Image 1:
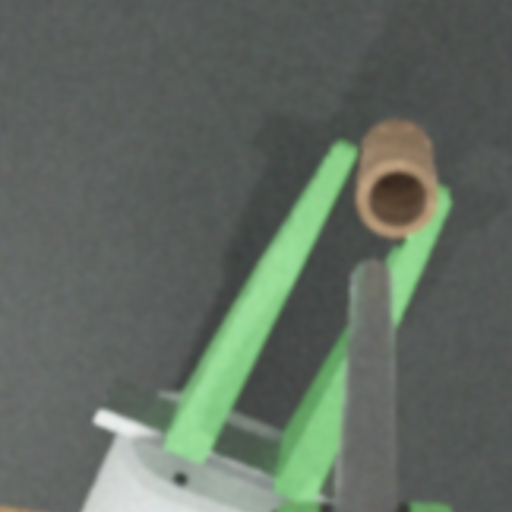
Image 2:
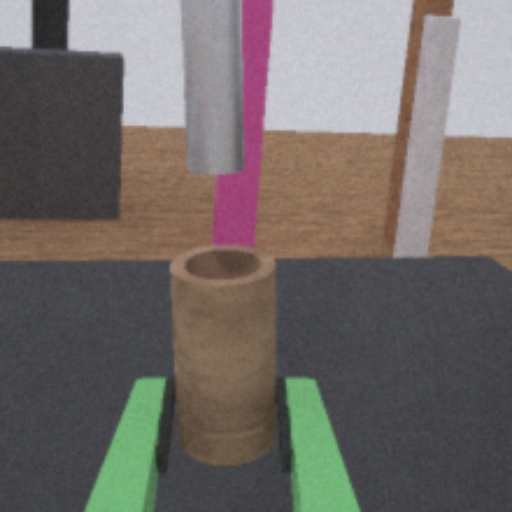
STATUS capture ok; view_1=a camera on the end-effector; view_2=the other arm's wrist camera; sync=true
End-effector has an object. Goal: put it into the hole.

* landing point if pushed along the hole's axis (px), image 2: [219, 291]
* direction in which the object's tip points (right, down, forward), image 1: [0.02, -0.35, 0.93]
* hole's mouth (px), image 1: [397, 199]
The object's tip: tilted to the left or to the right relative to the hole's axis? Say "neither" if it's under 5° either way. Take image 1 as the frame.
neither
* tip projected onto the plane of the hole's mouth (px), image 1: [374, 241]
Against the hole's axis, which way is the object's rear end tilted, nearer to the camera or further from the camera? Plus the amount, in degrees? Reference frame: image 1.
0°
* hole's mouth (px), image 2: [222, 263]
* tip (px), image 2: [215, 167]
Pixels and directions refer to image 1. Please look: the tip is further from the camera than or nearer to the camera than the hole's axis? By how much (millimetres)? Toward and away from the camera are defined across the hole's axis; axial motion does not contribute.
further, 12 mm
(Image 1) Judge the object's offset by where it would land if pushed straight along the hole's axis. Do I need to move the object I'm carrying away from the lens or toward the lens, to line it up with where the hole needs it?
I need to move it toward the lens.
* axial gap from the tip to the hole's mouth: 23 mm
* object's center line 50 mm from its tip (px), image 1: [369, 389]
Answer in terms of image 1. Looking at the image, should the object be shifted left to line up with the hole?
No
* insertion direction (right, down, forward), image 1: [0.02, -0.35, 0.93]
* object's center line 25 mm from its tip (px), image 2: [211, 19]
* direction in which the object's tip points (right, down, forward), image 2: [0.02, 0.97, 0.26]
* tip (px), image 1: [373, 278]
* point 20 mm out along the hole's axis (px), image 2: [220, 167]
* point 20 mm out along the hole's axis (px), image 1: [398, 228]
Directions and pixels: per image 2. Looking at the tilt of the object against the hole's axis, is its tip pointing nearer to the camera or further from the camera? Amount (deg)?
0°
